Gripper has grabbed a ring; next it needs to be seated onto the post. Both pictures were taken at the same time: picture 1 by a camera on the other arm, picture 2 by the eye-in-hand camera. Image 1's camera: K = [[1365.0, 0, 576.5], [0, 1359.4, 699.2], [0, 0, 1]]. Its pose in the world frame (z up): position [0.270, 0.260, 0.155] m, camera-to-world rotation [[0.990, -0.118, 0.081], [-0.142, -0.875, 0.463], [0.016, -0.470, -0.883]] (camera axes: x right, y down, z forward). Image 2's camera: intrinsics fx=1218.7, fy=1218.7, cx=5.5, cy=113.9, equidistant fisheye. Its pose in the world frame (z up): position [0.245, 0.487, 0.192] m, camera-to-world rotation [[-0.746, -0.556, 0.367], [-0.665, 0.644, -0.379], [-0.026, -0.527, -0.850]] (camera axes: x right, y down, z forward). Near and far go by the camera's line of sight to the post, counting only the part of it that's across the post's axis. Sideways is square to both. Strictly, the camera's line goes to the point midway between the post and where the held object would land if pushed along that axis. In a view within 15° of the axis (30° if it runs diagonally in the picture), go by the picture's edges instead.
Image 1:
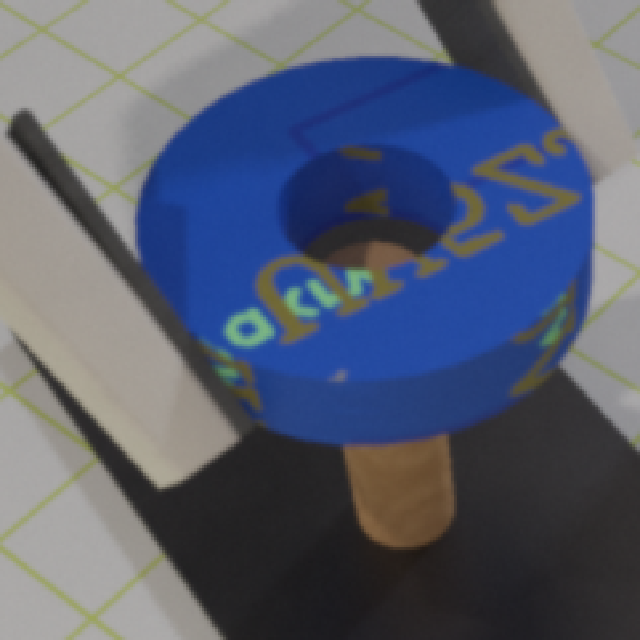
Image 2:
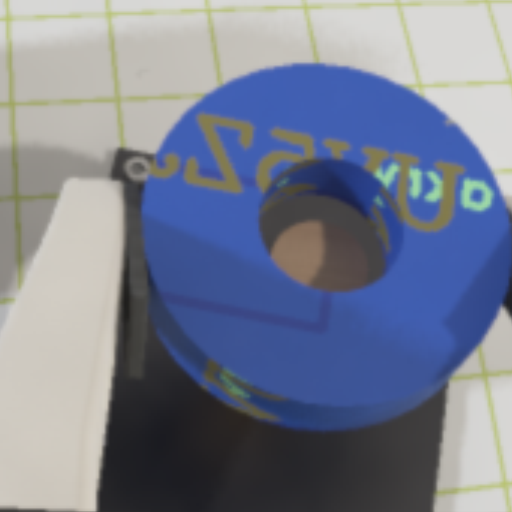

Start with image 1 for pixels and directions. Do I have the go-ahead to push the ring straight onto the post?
Yes. It's lined up and straight, so guide it straight on.
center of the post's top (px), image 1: (370, 285)
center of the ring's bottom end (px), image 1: (377, 277)
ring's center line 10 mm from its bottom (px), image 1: (368, 218)
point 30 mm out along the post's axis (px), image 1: (340, 93)
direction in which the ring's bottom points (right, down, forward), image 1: [-0.02, 0.47, 0.88]
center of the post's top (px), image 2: (319, 266)
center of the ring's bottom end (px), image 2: (316, 257)
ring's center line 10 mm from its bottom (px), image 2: (329, 229)
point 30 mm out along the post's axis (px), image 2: (362, 174)
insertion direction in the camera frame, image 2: [0.03, 0.53, 0.85]
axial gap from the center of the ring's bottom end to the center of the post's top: 2 mm
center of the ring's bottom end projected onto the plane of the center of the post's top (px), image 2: (314, 261)
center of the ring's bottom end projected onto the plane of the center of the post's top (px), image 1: (378, 285)
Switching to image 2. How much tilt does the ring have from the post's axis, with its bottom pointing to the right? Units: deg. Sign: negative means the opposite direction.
0.1
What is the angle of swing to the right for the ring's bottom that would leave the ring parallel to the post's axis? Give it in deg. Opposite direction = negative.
-0.1
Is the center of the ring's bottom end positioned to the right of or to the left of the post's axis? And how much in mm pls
1 mm left
